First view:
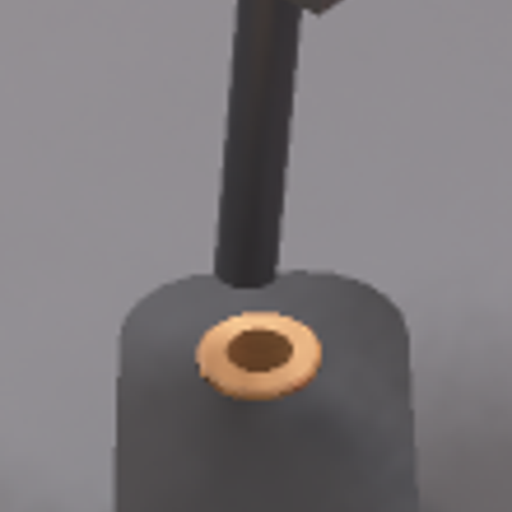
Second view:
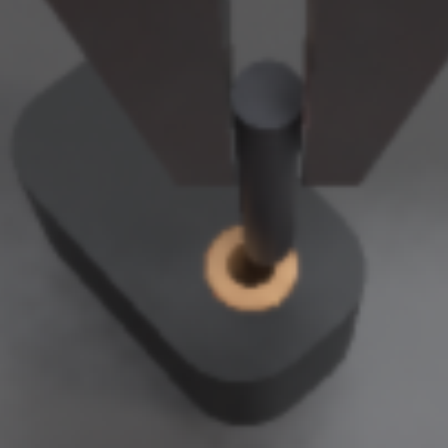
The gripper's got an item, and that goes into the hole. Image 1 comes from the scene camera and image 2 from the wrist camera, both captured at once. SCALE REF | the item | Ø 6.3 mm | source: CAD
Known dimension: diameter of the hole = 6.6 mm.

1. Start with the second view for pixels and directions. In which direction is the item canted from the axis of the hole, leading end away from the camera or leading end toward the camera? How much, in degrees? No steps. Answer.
away, 7.3°
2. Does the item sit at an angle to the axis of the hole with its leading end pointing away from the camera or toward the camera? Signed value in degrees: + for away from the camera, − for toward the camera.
+7.3
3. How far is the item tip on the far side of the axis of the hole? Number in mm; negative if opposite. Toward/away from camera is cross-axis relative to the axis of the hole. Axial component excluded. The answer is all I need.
-0.6
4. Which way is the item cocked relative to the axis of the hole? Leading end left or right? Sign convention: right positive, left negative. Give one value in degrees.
+0.2
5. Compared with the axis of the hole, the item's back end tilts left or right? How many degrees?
left, 0.2°
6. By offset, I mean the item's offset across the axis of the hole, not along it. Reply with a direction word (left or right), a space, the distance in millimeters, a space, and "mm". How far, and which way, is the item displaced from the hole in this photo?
right 2.2 mm
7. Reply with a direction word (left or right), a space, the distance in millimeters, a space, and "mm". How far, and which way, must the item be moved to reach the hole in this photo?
left 2.2 mm
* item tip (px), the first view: x=245, y=271
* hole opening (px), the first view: x=259, y=350
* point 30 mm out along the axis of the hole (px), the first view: x=257, y=104
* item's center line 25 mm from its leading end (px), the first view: x=265, y=50
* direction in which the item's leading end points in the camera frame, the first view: [-0.09, 0.90, 0.43]
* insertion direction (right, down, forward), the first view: [-0.01, 0.86, 0.51]
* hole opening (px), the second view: x=251, y=264
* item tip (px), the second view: x=268, y=241
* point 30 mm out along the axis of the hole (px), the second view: x=246, y=149
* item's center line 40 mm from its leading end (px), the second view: x=268, y=101
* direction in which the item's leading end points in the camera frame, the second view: [0.00, 0.18, 0.98]
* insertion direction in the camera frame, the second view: [0.00, 0.30, 0.95]
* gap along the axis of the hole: 8.4 mm
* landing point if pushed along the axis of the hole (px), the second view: x=268, y=268
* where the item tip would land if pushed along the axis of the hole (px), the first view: x=246, y=338
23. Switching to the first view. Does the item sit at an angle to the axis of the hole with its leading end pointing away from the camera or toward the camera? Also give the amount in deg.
toward, 5.4°
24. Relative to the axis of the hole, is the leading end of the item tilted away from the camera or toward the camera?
toward
